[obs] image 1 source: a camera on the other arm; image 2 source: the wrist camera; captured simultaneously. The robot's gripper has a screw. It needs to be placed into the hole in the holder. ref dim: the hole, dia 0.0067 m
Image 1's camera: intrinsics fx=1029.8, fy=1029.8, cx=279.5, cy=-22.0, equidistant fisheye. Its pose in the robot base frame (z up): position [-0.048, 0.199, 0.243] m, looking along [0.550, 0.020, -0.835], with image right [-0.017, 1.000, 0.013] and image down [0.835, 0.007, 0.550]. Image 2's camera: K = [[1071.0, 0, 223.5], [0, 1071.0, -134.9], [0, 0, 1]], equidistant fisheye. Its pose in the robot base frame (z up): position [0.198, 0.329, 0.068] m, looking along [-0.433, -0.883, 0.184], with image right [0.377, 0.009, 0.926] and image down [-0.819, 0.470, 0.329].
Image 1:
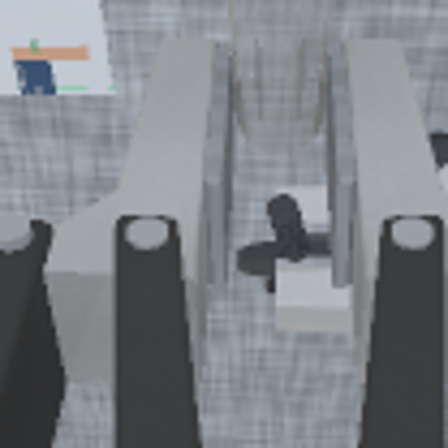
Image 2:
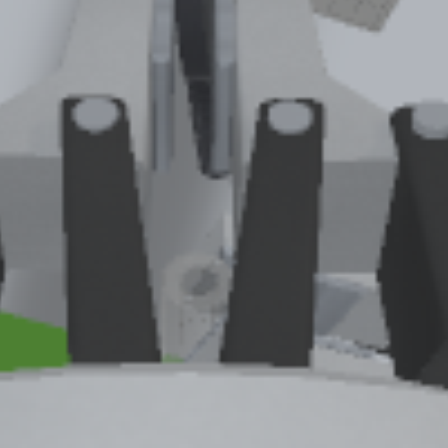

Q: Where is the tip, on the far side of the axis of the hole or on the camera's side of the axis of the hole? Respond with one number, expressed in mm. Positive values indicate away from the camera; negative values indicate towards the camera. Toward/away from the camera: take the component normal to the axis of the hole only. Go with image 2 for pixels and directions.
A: -0.4

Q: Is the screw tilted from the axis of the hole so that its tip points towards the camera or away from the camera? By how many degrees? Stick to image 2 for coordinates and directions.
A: away, 6°

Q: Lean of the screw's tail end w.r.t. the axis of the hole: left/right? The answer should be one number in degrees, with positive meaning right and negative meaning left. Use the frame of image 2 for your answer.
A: -6

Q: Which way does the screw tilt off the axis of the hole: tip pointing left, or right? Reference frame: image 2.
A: right

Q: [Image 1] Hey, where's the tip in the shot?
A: (282, 208)

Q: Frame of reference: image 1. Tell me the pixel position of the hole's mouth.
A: (279, 114)

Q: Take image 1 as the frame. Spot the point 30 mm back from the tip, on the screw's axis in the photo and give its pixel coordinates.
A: (296, 250)

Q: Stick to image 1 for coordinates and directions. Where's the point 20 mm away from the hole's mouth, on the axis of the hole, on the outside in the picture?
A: (279, 170)

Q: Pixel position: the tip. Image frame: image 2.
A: (217, 165)

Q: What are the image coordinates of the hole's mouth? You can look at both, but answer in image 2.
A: (198, 279)

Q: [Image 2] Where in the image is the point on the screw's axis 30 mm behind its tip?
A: (199, 32)

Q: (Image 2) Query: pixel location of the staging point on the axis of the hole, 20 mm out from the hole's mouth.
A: (199, 206)

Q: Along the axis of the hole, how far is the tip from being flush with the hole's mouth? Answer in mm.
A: 30.3 mm

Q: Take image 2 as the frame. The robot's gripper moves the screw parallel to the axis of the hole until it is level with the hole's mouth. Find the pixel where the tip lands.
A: (213, 281)

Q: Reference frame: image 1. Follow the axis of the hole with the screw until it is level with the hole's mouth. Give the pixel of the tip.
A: (283, 130)
